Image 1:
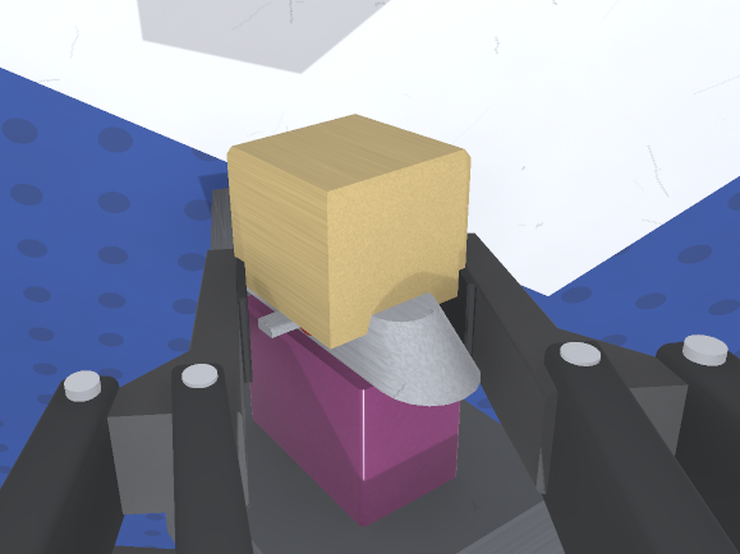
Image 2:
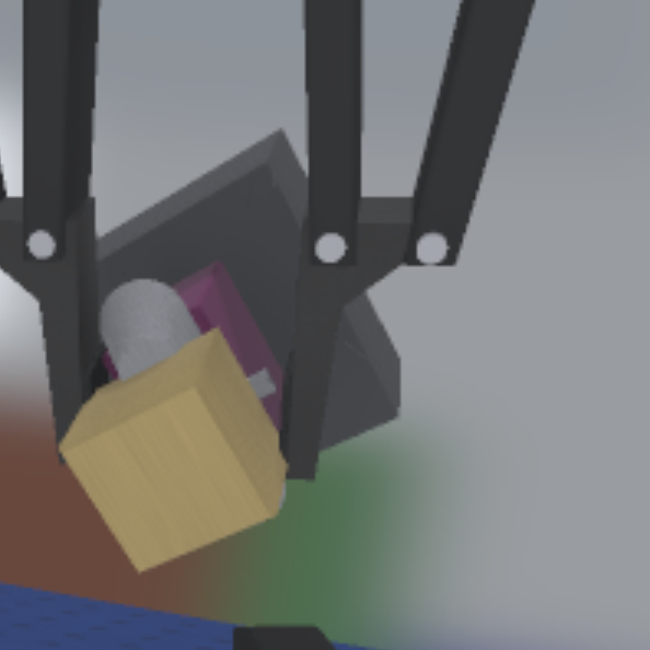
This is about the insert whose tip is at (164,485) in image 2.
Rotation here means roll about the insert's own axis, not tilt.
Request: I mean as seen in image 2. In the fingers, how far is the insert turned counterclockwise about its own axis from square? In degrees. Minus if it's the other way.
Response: +30
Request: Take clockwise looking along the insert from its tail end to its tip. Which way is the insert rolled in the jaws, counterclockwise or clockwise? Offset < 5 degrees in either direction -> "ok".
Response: Clockwise
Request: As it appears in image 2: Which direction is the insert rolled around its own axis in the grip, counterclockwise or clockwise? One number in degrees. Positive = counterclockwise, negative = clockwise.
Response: +30
